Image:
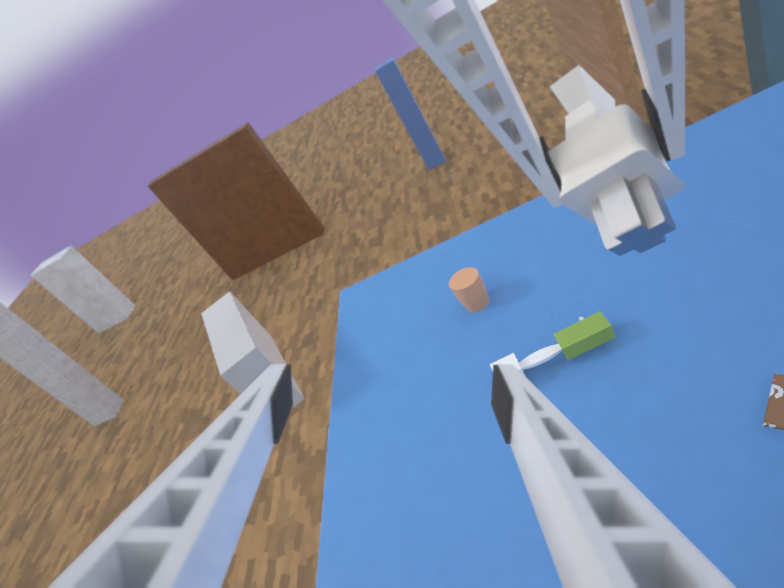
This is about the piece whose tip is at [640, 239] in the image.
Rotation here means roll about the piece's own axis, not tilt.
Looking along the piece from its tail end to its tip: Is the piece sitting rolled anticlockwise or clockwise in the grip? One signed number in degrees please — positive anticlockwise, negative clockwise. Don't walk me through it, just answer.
-16
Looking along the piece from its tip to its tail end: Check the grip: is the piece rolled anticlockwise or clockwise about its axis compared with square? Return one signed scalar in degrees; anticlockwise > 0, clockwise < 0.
16
